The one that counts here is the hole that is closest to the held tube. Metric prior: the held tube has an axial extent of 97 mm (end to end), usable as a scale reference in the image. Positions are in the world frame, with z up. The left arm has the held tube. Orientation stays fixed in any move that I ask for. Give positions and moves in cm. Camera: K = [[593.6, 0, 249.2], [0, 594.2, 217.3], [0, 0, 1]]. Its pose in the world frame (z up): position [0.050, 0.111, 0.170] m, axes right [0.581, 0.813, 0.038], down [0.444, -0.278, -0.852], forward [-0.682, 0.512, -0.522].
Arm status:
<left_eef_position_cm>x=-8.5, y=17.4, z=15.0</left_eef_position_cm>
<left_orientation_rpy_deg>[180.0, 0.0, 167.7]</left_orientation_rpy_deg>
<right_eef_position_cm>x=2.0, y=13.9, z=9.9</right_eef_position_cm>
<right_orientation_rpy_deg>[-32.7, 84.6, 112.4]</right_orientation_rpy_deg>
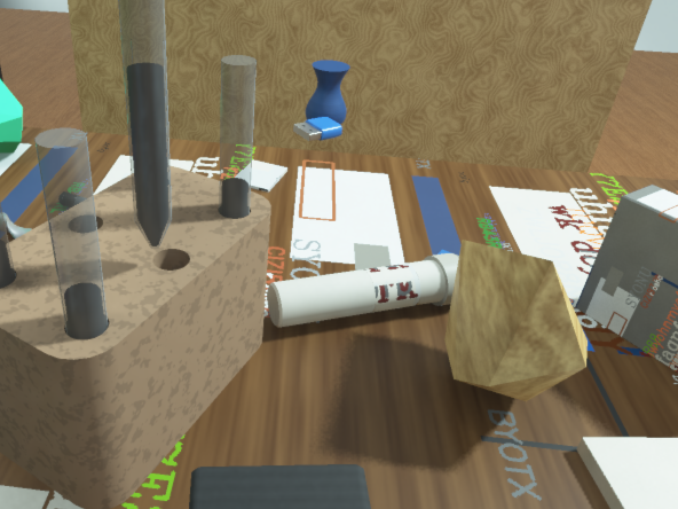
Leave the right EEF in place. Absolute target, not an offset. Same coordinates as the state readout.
x=2.0, y=13.9, z=9.9
